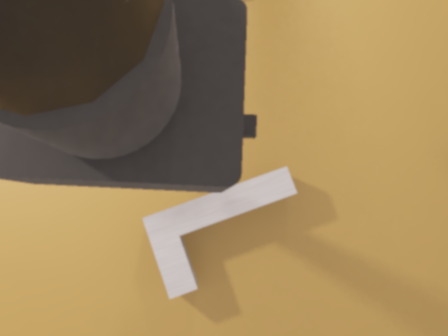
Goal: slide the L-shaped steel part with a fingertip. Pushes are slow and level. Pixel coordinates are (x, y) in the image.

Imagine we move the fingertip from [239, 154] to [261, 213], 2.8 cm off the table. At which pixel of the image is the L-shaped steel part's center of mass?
[207, 220]

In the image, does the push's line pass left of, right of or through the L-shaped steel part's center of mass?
Right of it

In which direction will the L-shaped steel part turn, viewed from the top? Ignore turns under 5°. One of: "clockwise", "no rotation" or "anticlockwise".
clockwise
